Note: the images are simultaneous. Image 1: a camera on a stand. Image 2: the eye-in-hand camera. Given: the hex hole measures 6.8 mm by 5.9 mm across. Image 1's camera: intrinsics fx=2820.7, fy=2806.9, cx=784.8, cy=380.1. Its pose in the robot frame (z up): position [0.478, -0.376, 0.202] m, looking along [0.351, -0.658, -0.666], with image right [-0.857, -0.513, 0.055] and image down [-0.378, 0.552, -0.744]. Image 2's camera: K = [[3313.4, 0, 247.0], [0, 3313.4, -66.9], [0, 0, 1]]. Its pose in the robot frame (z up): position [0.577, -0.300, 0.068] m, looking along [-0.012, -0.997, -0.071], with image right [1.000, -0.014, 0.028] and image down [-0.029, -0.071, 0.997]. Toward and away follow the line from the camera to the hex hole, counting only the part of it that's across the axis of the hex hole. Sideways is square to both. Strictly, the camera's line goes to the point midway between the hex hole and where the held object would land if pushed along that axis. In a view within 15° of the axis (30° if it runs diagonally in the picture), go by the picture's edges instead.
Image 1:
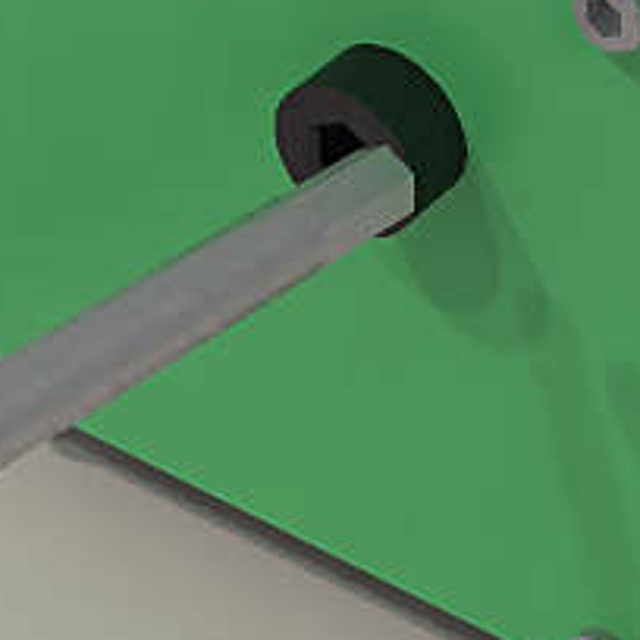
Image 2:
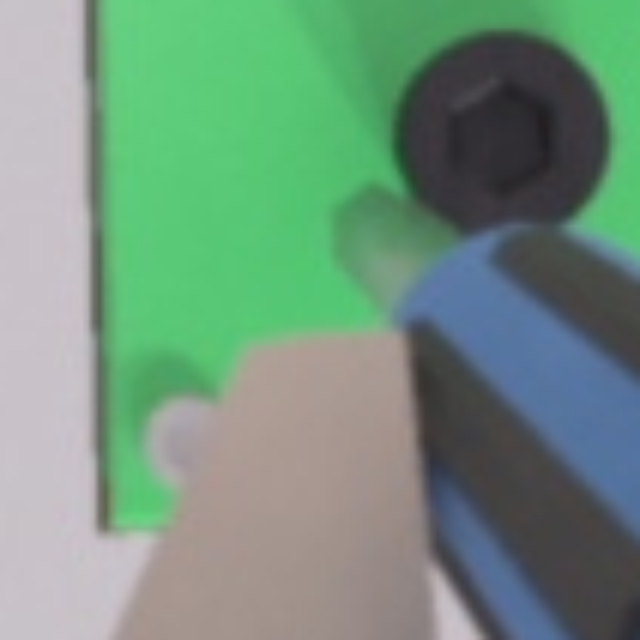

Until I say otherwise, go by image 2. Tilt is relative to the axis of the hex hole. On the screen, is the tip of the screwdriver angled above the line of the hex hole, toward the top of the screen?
Yes

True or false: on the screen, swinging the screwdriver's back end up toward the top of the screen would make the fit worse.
False

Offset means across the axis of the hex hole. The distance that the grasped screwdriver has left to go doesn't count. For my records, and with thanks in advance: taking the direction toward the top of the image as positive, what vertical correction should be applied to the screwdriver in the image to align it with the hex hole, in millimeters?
+5.9 mm

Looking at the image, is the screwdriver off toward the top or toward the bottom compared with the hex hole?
It's off toward the bottom of the image.

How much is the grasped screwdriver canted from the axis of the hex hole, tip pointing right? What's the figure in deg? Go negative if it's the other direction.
-5

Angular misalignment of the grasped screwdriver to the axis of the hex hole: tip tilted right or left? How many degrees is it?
Left, 5°

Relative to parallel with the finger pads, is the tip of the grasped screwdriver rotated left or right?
Left
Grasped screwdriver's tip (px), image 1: (389,178)
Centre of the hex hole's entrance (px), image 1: (344,162)
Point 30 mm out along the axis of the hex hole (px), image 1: (83,373)
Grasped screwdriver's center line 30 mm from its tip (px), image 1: (90,359)
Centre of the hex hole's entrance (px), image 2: (503,136)
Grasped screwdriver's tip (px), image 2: (373,231)
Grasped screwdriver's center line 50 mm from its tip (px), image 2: (486,338)
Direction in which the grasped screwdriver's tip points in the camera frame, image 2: [-0.07, -0.01, 1.00]
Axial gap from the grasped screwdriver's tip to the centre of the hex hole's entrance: 5.3 mm
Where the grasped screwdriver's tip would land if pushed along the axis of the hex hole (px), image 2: (371,229)
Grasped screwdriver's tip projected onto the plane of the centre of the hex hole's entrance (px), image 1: (432,143)
